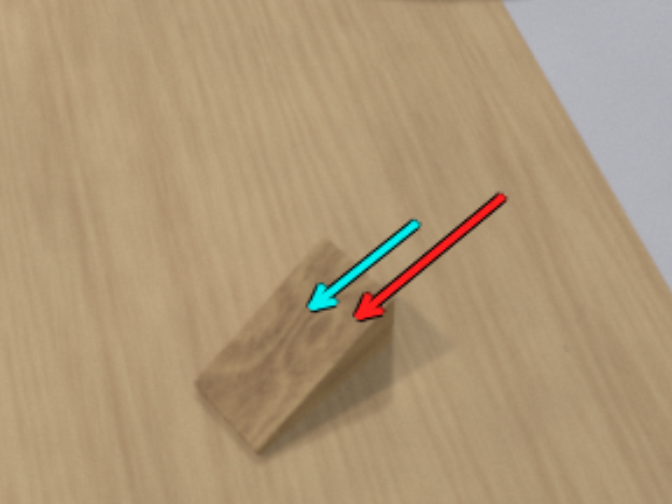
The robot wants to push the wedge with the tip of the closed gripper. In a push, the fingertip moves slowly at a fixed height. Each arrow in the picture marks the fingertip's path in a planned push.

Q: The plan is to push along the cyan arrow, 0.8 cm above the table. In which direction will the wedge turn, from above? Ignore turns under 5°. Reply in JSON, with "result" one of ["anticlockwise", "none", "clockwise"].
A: {"result": "anticlockwise"}
